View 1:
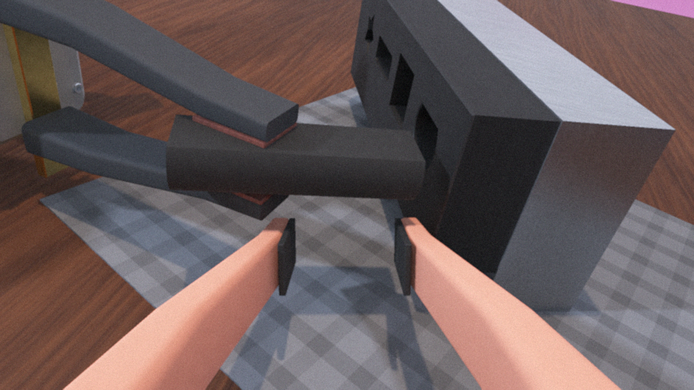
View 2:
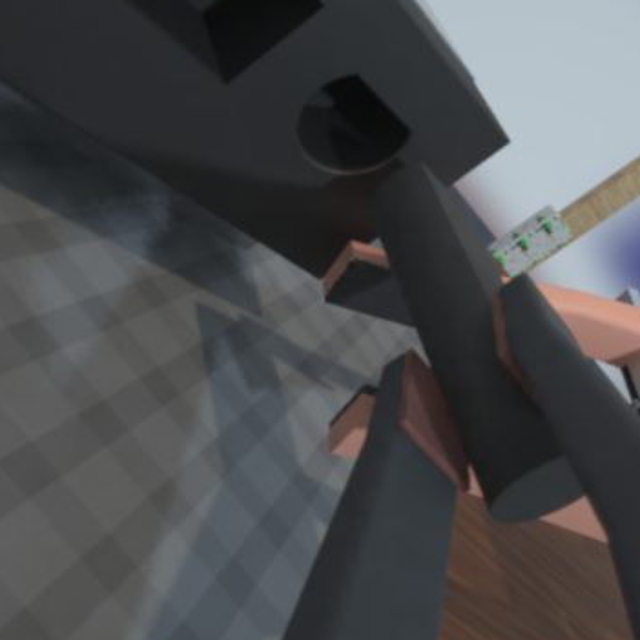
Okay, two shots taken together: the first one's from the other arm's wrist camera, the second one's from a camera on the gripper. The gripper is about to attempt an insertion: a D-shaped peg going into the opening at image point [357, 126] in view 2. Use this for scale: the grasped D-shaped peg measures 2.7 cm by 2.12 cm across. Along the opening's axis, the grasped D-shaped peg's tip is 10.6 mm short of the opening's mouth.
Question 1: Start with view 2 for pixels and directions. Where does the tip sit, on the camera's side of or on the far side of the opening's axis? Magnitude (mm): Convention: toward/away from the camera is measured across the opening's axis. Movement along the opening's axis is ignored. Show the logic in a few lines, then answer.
View 2: tip at (420, 202), opening at (357, 126)
View 1: tip at (412, 163), opening at (424, 135)
Let g be the gap along the axis, d the offset away from view 2's camera, and s the offset to the right in view 2
s ≈ 6.5 mm
In view 2 it looks 23.4 mm out along the axis: 0.63 g + 0.78 d - 0.02 s = 23.4
In view 1 it looks 3.3 mm out along the axis: 0.94 g - 0.24 d - 0.24 s = 3.3
Solving: g = 10.7 mm, d = 21.5 mm
So: 21.5 mm to the far side
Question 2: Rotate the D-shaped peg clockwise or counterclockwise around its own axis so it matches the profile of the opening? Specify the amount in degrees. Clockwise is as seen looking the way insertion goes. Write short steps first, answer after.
Across its tip, its midline runs from (388, 225) to (452, 178)
Matched to the opening, that would run from (388, 225) to (452, 178)
So it's rolled about 0°
So: 0°
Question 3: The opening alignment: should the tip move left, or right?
Left
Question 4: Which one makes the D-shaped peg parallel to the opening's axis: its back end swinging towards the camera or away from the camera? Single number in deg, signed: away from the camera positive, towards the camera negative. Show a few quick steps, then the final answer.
If it were straight, the D-shaped peg would be seen about 46° from end-on
It's seen about 46° from end-on
Its back end leans 46 - 46 = 0°
So: 0
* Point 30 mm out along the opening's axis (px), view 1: (352, 130)
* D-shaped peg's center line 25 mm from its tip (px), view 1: (346, 159)
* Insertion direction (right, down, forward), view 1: [0.98, 0.04, 0.20]
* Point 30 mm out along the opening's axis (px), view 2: (393, 208)
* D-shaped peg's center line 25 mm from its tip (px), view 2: (452, 270)
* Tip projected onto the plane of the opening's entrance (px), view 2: (408, 176)
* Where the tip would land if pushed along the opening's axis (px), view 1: (439, 165)
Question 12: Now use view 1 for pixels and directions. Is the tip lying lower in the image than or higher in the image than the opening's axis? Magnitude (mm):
11.3 mm lower
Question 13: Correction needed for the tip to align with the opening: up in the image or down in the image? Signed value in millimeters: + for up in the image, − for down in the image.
11.3
